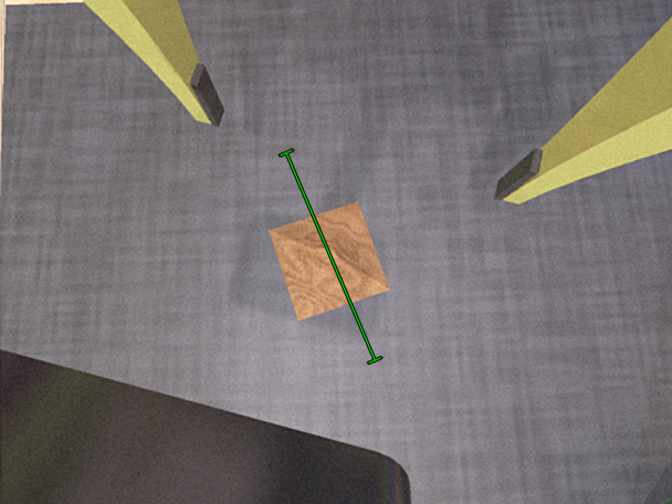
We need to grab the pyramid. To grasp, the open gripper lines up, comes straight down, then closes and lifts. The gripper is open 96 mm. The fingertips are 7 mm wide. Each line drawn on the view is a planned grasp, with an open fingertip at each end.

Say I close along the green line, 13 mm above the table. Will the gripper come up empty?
Yes
